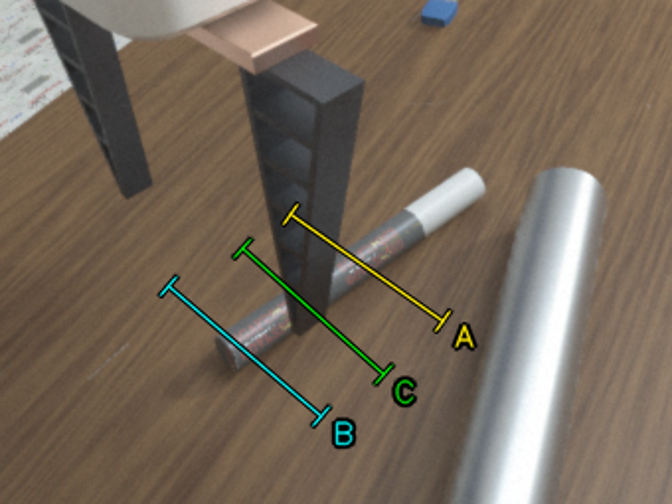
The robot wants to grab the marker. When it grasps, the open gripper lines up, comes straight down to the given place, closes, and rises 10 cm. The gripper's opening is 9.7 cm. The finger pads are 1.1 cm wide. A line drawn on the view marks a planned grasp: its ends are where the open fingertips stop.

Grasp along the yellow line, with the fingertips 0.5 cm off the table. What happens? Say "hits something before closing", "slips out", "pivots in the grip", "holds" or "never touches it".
holds
